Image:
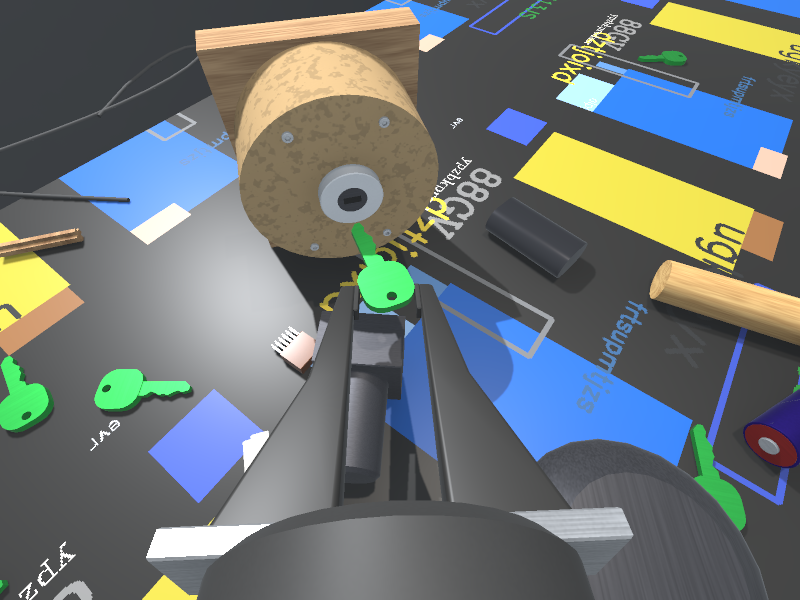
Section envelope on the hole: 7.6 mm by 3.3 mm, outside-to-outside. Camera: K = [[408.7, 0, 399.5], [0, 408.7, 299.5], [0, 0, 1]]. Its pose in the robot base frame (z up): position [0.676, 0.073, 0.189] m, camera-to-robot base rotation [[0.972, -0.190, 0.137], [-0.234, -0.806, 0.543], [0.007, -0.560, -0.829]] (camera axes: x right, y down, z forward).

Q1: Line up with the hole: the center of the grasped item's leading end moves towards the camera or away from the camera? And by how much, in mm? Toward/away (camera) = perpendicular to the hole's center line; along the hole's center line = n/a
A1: 3.5 mm towards
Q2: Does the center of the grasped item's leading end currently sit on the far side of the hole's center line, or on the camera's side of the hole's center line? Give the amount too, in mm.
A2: 3.5 mm to the far side
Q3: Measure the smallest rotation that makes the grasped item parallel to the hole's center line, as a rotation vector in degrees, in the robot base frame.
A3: [-3, 0, -7]
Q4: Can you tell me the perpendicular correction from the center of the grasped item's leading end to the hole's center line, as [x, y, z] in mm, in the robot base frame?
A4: [0.9, 0.0, 3.6]
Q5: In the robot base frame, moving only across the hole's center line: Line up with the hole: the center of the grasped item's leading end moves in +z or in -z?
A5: +z
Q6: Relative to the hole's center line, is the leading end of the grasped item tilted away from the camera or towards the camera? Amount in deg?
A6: 4 degrees towards
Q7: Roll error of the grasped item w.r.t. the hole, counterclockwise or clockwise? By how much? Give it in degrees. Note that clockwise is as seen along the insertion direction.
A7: 0 degrees
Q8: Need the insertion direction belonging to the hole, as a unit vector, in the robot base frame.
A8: [-0.04, 1.00, 0.00]
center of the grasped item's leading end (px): (357, 225)
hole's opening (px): (352, 200)
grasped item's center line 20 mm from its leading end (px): (373, 260)
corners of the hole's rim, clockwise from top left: (343, 198), (361, 195), (361, 201), (344, 204)
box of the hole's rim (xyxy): [343, 195, 361, 204]
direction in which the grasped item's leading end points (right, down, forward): [-0.38, -0.79, 0.48]
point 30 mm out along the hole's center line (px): (368, 251)
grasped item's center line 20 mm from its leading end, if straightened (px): (367, 260)
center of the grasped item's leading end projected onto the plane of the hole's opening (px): (351, 206)
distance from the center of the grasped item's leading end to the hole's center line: 3.7 mm
